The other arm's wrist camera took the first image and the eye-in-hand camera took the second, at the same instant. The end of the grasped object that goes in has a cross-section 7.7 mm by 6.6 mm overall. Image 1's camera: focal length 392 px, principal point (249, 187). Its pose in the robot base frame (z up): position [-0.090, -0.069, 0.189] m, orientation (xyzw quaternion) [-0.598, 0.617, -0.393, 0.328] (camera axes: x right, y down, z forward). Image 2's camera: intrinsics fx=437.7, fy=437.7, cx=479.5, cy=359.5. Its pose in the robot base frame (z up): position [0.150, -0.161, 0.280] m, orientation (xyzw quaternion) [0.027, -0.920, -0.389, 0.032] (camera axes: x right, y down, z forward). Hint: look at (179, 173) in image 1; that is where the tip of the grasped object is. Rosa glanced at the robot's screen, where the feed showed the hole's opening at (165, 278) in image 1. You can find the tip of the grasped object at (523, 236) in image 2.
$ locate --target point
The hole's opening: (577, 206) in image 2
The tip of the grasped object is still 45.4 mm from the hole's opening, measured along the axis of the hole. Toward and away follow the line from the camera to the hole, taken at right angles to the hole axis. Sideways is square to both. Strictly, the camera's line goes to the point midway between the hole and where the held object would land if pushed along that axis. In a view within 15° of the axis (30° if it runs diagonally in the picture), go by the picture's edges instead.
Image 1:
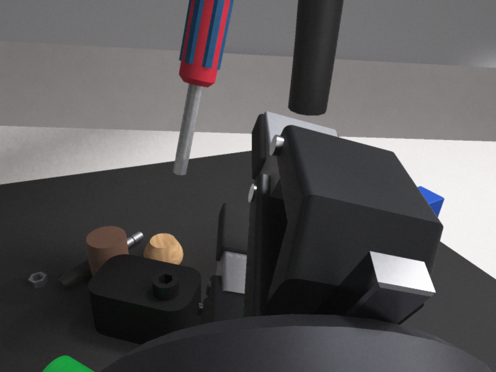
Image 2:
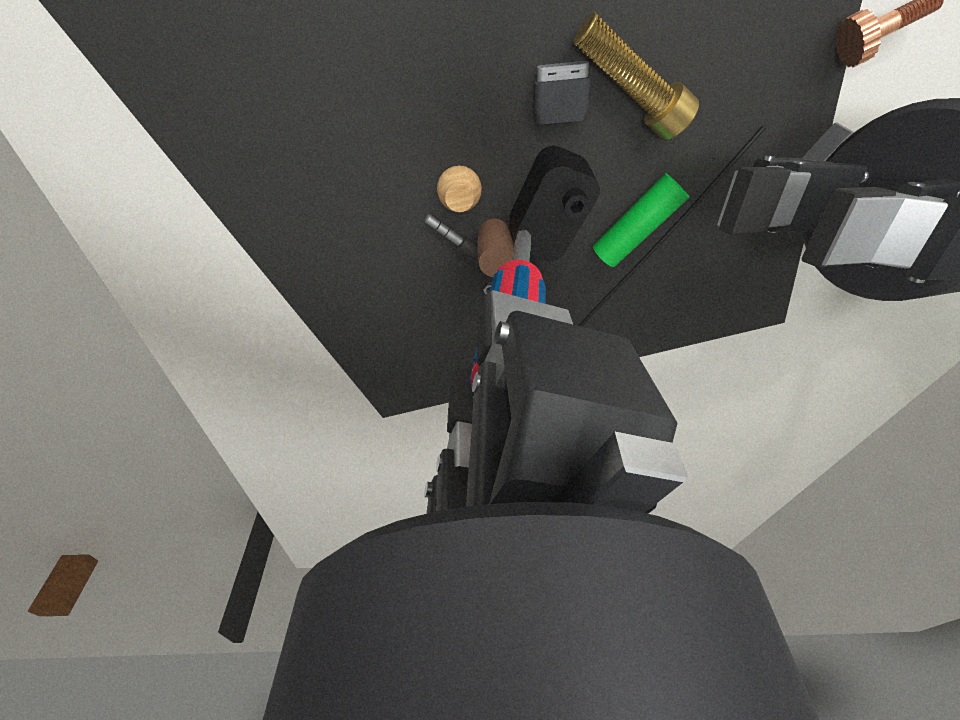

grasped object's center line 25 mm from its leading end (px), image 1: (187, 131)
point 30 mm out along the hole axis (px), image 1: (163, 233)
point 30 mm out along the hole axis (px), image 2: (587, 233)
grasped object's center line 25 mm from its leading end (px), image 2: (521, 255)
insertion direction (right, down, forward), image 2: [-0.04, -0.72, 0.70]
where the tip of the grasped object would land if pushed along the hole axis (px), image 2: (515, 195)
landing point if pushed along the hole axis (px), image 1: (180, 238)

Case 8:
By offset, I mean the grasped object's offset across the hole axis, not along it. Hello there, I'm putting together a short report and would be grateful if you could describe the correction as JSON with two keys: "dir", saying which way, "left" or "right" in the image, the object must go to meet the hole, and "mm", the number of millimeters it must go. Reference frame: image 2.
{"dir": "right", "mm": 31}

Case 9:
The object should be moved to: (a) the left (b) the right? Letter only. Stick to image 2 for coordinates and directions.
b

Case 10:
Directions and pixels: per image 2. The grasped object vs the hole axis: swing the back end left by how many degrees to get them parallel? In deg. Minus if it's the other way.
-4

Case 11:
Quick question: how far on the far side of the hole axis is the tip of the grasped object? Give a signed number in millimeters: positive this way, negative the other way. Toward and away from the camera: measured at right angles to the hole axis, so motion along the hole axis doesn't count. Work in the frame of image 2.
-21

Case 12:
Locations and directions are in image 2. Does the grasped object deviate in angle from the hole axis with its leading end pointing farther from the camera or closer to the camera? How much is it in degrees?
14° farther

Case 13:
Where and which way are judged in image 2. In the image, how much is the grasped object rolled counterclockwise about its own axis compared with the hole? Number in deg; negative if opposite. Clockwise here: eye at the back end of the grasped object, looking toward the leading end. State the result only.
4

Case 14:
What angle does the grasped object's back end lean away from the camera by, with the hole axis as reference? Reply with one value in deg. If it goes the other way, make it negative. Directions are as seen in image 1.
9

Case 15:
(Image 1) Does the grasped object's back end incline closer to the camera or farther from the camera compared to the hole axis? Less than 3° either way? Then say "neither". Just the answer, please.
farther
